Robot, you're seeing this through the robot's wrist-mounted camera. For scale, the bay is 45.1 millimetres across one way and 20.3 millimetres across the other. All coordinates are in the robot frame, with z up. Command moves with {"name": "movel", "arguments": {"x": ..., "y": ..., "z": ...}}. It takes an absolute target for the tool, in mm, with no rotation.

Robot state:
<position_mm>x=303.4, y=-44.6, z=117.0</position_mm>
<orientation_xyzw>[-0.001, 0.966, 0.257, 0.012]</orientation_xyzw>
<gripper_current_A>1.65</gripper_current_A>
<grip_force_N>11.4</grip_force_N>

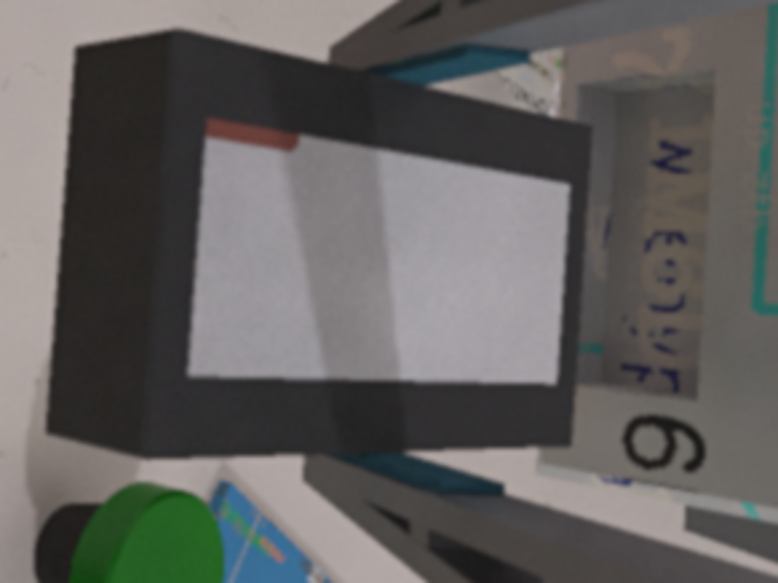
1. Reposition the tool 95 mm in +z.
{"name": "movel", "arguments": {"x": 303.4, "y": -44.6, "z": 212.0}}
